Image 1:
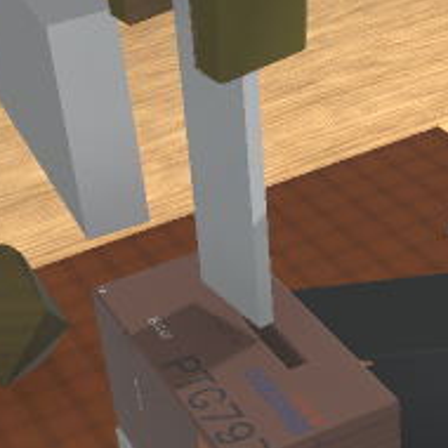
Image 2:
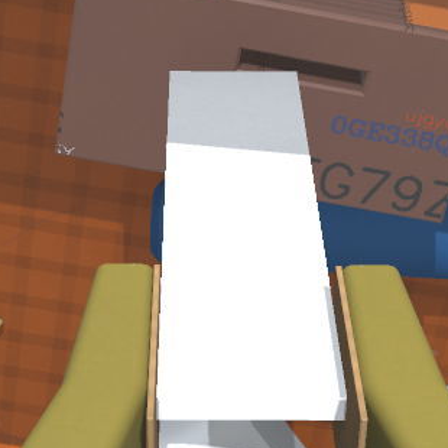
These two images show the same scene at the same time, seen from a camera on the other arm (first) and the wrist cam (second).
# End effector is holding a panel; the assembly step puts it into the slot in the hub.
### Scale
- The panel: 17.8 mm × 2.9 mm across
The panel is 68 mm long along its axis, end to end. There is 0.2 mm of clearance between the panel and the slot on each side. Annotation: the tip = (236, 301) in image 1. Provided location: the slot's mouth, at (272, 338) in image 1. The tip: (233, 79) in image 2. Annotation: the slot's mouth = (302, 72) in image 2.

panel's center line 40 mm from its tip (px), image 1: (220, 103)
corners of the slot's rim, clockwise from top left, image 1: (240, 315), (256, 309), (305, 361), (288, 368)
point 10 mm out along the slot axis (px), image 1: (267, 290)
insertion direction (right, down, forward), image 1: [0.12, 0.79, 0.59]
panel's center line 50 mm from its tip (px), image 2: (245, 294)
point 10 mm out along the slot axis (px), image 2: (302, 104)
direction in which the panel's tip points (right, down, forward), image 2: [0.00, -0.47, 0.88]
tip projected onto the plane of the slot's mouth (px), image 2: (233, 71)
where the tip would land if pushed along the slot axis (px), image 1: (238, 314)
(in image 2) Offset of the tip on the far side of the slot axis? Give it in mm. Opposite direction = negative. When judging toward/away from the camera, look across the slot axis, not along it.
0.3
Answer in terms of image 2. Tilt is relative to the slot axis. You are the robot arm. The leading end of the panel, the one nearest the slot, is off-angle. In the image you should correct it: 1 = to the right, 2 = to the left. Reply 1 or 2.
1
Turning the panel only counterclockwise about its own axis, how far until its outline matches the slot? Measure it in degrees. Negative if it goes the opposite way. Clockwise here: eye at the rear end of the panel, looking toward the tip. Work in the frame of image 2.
-9
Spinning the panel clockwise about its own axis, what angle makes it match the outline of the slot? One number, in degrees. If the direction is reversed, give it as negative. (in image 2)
9
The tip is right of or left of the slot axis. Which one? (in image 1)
left
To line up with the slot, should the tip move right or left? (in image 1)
right
